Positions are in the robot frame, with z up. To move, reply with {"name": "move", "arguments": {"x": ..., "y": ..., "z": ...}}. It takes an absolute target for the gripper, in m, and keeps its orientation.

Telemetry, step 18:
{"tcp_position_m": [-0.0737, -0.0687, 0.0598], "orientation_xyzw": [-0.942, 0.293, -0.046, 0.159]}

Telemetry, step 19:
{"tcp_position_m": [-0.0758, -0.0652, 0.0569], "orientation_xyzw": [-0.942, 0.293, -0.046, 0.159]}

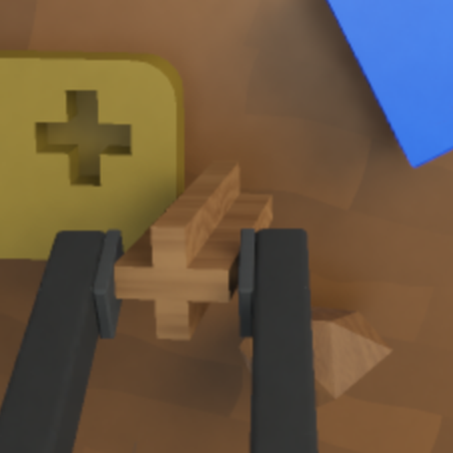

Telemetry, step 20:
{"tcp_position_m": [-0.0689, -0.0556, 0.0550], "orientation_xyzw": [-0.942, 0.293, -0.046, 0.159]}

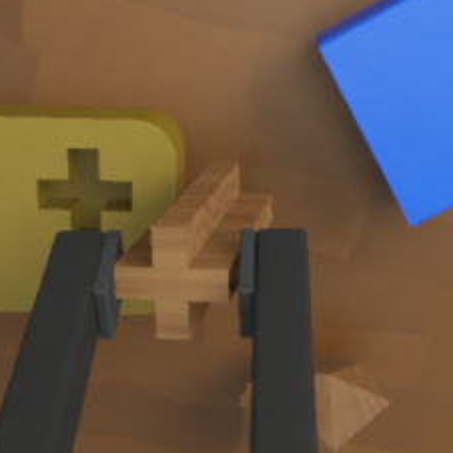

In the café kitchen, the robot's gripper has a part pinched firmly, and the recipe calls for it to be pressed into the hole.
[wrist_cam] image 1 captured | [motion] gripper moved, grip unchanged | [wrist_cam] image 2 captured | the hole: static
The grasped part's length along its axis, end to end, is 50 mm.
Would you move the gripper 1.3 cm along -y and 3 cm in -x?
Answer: {"name": "move", "arguments": {"x": -0.0989, "y": -0.0686, "z": 0.0550}}
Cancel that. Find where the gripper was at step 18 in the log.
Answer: [-0.0737, -0.0687, 0.0598]
